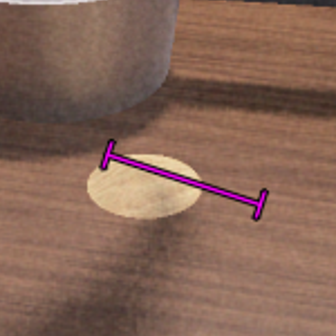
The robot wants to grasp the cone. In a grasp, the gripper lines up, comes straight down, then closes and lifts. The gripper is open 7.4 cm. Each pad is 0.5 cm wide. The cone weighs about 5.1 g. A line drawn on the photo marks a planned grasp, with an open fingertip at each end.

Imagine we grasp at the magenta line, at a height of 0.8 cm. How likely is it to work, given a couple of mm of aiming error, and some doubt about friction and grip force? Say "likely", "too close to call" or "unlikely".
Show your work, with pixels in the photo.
Open fingertips: (107, 154) and (260, 204)
Way in: clear.
The fingers overlap it by 0.5 cm from their tips.
They meet a corner or a slope.
That's too steep for friction to hold.
Answer: unlikely
